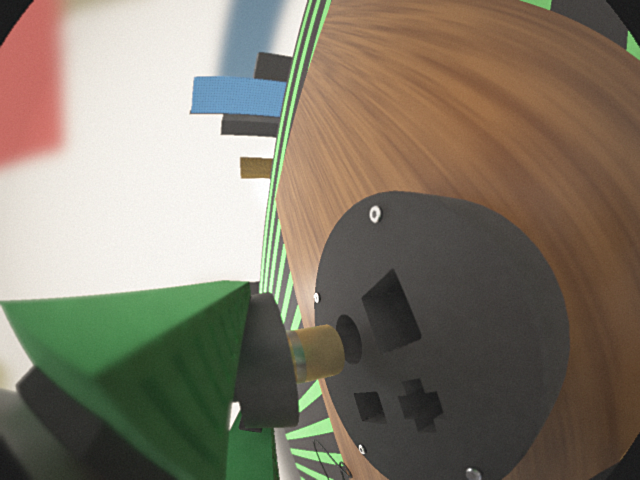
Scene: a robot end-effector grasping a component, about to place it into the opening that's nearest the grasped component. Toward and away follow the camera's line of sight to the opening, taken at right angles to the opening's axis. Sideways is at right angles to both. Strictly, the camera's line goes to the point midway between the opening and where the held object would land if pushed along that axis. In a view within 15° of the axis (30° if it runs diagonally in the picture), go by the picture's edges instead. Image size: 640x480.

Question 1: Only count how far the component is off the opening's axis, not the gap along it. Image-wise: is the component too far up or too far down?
Too far down
